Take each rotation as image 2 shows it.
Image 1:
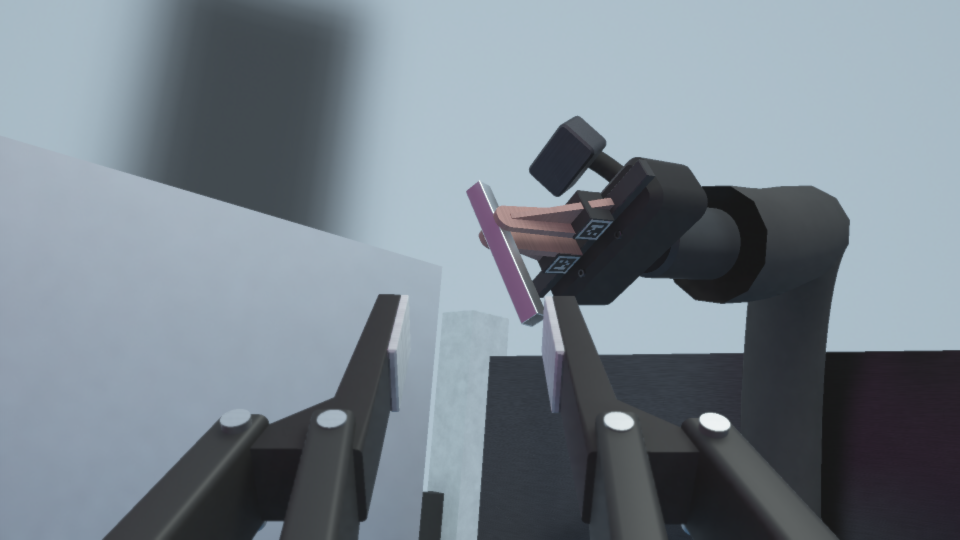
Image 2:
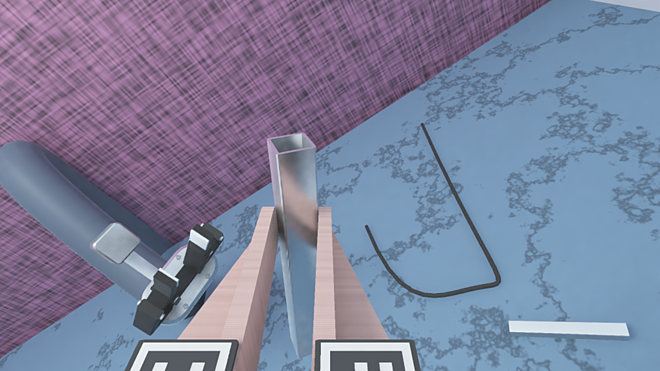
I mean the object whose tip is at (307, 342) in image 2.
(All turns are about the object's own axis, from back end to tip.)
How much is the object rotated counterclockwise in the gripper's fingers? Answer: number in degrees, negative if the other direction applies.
22
